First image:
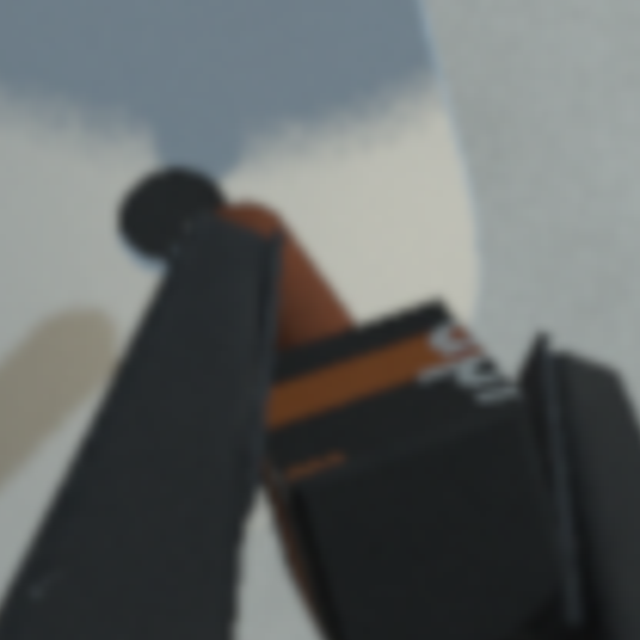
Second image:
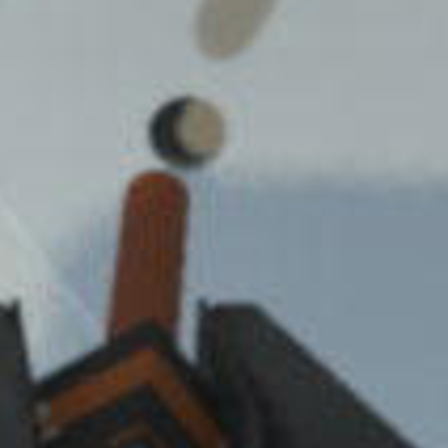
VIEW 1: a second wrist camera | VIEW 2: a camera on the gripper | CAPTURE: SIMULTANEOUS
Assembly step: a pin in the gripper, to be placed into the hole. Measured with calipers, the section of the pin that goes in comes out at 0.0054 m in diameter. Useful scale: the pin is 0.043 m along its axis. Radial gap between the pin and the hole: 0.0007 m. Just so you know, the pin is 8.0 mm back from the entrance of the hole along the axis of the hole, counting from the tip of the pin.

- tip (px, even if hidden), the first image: [242, 245]
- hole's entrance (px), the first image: [174, 221]
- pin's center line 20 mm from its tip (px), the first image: [316, 362]
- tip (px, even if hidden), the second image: [157, 195]
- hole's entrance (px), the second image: [186, 133]
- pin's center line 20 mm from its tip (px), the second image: [143, 323]
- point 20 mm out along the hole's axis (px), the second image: [189, 225]
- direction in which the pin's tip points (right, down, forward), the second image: [0.16, -0.56, 0.81]
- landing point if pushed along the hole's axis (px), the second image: [157, 160]
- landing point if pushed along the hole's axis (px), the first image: [228, 195]
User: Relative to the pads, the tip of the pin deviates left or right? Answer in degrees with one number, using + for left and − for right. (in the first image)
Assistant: 9
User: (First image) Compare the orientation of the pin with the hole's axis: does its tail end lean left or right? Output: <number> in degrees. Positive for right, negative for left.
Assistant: 5
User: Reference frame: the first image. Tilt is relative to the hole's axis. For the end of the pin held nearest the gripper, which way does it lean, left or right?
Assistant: right
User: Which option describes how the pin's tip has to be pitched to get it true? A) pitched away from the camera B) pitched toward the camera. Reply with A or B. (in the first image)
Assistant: B
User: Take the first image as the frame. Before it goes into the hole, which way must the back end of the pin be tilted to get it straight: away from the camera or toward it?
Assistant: The back end must be tilted 4° away from the camera.
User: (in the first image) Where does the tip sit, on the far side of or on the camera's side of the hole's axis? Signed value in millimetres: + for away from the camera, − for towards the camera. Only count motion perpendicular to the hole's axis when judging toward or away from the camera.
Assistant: -1
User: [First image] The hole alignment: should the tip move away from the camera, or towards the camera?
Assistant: away
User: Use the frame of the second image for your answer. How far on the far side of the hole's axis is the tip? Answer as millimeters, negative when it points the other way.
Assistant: 2
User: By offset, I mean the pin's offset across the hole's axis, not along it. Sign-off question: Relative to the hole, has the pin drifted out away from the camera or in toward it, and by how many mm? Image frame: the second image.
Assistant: Out away from the camera, 2 mm
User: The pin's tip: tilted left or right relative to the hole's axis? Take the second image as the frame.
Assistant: right
